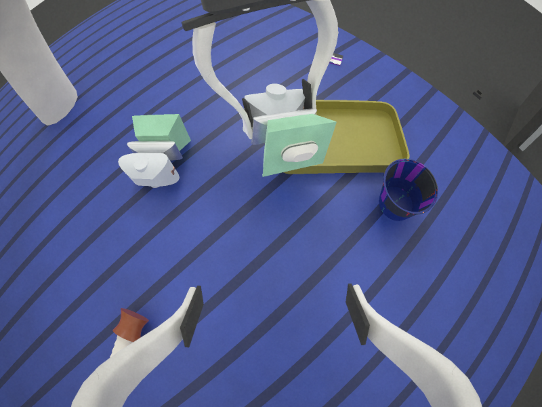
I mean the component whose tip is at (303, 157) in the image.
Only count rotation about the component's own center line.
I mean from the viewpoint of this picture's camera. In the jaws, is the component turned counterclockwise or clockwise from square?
clockwise
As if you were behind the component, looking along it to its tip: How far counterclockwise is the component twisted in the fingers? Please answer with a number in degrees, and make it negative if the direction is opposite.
11.1
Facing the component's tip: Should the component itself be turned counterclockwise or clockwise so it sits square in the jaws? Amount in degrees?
counterclockwise, 11.1°
